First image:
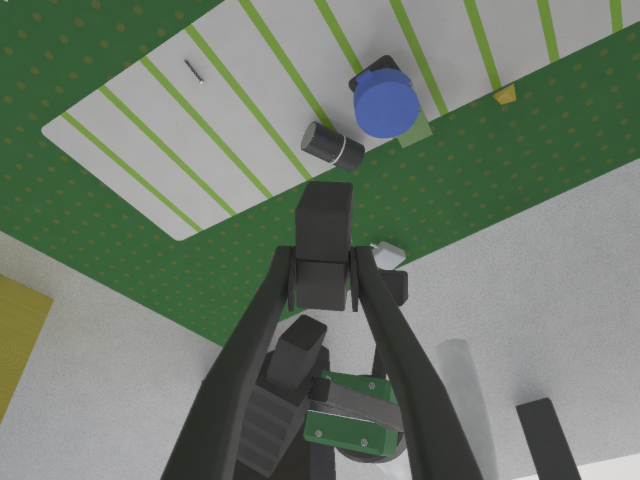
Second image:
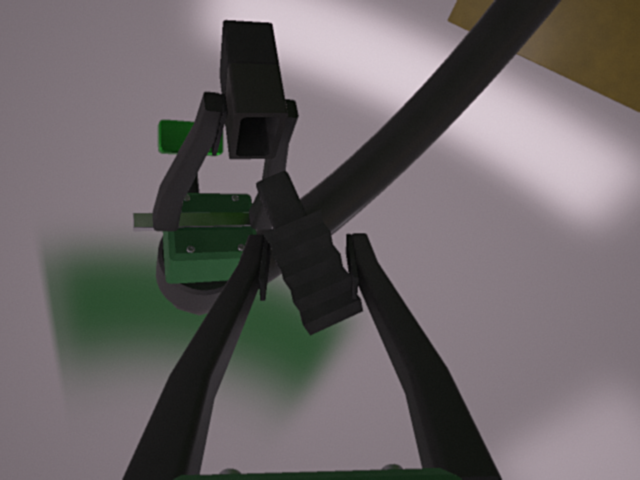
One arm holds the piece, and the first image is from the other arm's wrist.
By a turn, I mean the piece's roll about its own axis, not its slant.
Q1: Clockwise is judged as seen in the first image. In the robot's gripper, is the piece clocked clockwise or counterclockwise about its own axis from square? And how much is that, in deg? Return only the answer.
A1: Counterclockwise, 2°
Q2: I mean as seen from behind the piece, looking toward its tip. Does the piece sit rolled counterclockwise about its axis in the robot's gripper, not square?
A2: No
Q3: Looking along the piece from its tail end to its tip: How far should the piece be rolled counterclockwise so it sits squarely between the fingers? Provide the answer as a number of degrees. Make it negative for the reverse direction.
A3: 2
